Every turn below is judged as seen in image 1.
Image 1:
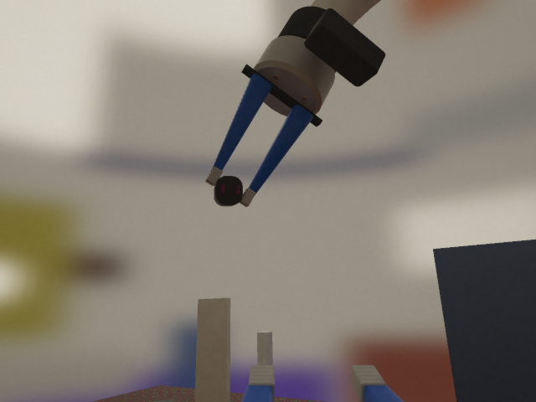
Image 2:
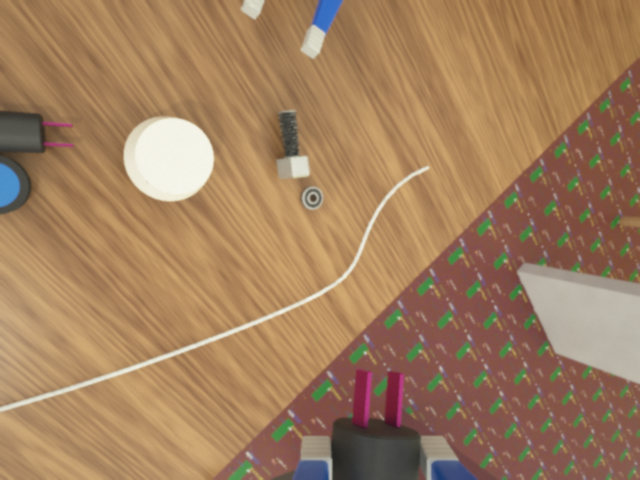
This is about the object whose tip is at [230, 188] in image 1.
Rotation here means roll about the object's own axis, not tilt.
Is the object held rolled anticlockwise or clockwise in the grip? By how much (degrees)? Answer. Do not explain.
30° anticlockwise

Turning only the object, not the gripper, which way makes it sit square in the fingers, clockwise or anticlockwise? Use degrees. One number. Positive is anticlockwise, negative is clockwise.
-30
